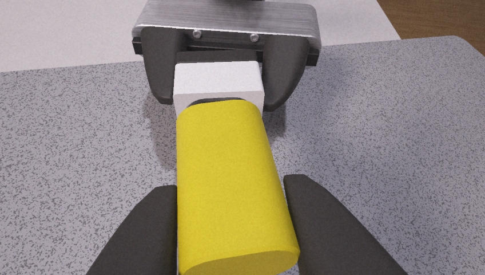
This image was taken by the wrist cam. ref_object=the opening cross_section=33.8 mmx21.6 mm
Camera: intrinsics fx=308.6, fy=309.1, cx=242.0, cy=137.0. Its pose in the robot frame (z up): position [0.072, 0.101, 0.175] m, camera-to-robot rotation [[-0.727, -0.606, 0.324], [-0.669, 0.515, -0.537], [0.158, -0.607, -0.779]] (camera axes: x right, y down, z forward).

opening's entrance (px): (220, 115)
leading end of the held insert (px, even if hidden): (218, 120)
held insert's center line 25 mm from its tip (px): (226, 170)
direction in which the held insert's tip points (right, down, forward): [-0.15, -0.72, 0.67]
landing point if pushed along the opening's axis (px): (216, 81)
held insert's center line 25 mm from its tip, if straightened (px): (222, 173)

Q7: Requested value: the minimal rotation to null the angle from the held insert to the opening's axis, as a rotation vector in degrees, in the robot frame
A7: [-3, -3, -3]

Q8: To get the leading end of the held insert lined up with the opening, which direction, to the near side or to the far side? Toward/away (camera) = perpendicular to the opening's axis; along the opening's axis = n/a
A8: far side

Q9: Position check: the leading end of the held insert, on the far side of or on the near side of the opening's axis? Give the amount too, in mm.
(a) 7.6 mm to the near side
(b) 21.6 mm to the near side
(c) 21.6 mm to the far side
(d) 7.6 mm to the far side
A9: b

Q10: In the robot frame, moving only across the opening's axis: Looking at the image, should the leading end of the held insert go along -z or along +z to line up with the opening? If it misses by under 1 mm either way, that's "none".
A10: -z

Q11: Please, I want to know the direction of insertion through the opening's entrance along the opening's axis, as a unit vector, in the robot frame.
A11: [0.74, -0.67, -0.04]

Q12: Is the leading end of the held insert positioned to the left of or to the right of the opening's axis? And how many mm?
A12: left, 0.7 mm

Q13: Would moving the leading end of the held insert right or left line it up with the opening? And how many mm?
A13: right, 0.7 mm

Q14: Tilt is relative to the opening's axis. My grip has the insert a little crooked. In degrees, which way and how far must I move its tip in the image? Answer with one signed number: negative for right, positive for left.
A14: -4°

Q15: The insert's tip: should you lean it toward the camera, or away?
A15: toward

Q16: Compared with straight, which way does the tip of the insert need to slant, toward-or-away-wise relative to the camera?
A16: Toward the camera

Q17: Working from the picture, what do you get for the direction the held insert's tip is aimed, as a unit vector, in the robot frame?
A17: [0.77, -0.63, -0.11]
